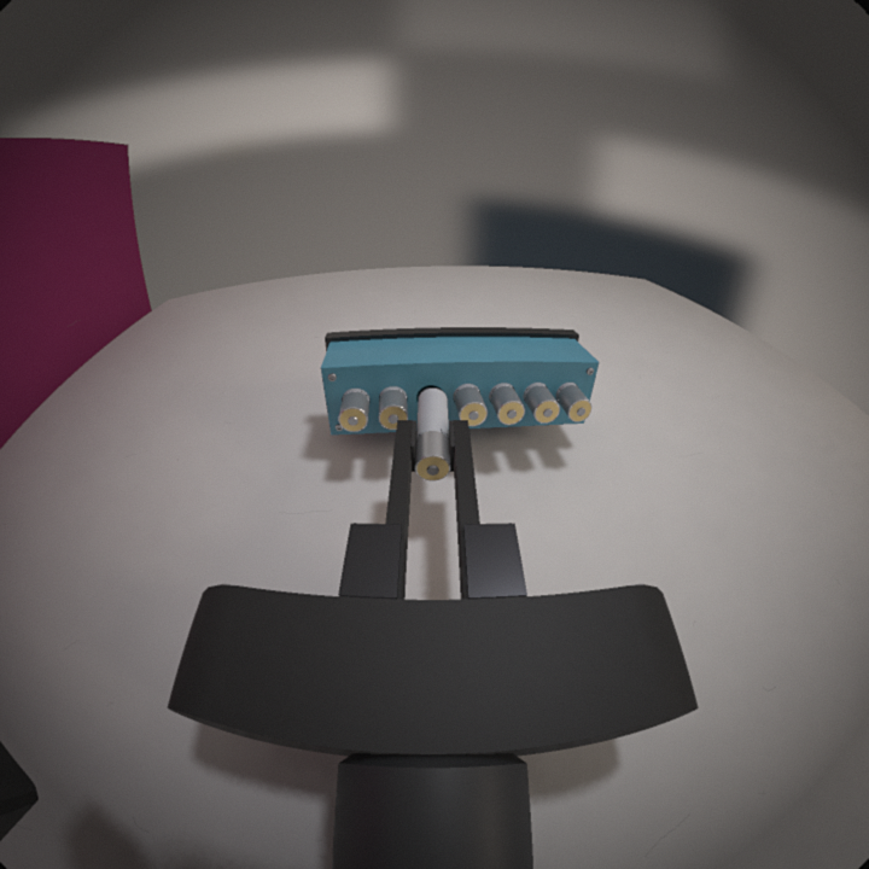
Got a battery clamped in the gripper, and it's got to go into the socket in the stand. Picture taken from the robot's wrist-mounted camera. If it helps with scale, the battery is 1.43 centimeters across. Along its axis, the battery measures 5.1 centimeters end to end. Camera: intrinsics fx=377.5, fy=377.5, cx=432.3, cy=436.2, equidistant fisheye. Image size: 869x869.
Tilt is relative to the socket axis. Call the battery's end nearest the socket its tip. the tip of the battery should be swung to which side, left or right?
left
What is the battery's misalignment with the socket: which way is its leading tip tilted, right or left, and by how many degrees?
Right, 6 degrees
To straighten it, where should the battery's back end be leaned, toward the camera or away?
It should be leaned toward the camera.
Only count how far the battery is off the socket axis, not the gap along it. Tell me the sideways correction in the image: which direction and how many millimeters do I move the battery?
Left, 1.0 mm
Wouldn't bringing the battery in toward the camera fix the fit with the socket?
No
